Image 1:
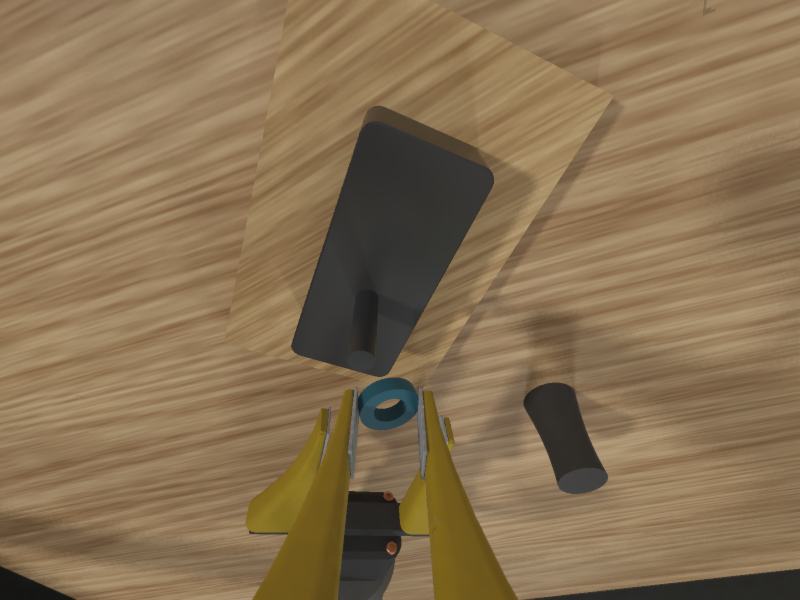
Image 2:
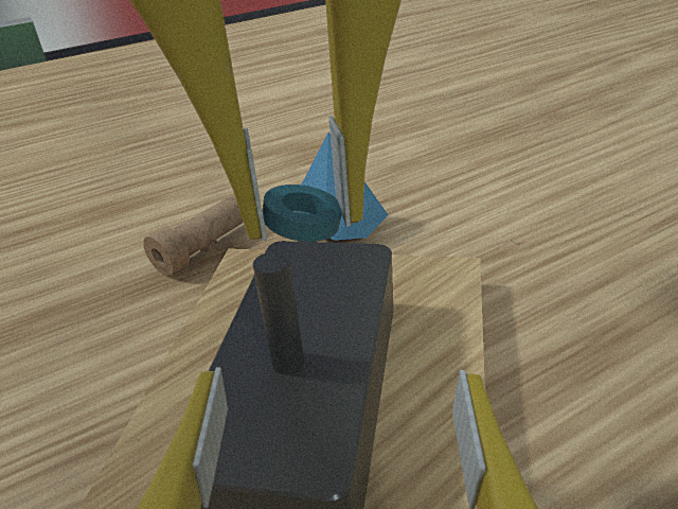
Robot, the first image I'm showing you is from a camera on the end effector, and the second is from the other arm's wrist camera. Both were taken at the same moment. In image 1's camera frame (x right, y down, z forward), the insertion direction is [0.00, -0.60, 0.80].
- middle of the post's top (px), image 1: (361, 361)
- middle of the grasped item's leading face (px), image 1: (386, 397)
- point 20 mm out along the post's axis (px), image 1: (355, 421)
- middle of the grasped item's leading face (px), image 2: (300, 221)
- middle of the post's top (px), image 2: (271, 262)
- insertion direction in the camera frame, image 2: [0.07, 0.82, 0.56]
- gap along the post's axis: 10 mm
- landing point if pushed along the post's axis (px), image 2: (306, 264)
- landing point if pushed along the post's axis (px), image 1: (386, 368)
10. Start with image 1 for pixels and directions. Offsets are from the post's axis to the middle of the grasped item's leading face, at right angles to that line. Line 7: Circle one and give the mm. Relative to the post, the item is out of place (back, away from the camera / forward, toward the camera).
Back, away from the camera, 3 mm
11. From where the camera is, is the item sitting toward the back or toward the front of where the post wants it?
back
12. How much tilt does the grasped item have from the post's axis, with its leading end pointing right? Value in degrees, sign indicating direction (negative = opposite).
-14.7
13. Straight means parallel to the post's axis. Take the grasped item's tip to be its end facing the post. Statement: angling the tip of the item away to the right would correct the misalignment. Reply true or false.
true
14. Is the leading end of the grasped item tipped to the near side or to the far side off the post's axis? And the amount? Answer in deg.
near side, 0.3 degrees
